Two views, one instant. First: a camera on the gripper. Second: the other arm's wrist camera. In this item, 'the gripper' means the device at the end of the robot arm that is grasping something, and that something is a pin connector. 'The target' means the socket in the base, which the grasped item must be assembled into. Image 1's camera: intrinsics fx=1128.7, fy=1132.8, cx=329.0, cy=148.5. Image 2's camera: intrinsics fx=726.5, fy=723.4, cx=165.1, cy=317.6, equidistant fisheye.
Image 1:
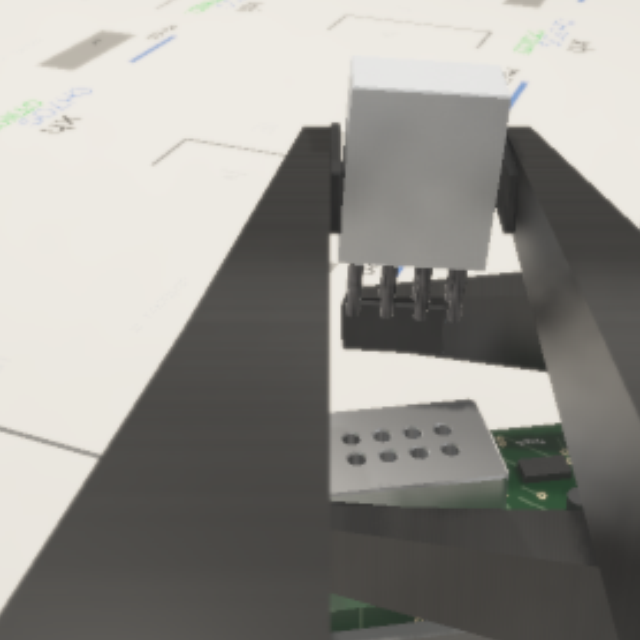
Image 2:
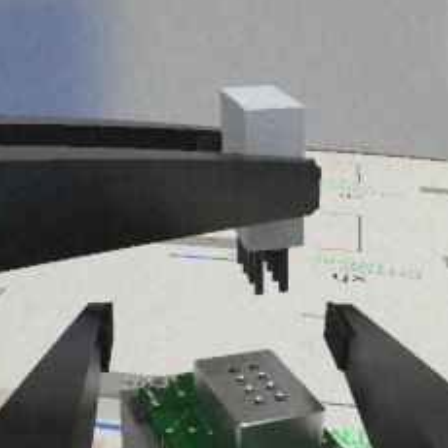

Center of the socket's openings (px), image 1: [400, 443]
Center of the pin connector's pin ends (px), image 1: [402, 306]
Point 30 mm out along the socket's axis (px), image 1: [405, 281]
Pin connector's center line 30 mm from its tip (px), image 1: [422, 129]
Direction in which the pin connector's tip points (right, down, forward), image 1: [-0.07, 0.89, 0.45]
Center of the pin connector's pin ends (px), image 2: [261, 275]
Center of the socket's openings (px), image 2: [256, 383]
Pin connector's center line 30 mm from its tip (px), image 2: [260, 137]
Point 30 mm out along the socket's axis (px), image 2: [262, 257]
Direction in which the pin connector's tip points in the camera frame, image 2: [0.06, 0.88, 0.48]
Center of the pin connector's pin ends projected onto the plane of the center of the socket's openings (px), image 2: [256, 382]
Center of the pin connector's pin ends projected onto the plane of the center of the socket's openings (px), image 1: [398, 443]

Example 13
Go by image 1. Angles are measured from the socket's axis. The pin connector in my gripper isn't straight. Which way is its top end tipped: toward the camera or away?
Toward the camera.

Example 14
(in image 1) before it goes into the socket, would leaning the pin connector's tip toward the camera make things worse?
no

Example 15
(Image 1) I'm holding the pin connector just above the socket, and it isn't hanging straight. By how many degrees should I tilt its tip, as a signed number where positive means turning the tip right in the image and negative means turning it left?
4°

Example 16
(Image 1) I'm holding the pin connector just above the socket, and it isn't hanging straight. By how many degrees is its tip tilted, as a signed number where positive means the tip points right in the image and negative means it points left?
-4°

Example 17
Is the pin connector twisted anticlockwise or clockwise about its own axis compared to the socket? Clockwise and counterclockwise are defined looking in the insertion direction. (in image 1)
Clockwise

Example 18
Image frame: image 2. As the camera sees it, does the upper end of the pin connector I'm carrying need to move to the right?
Yes
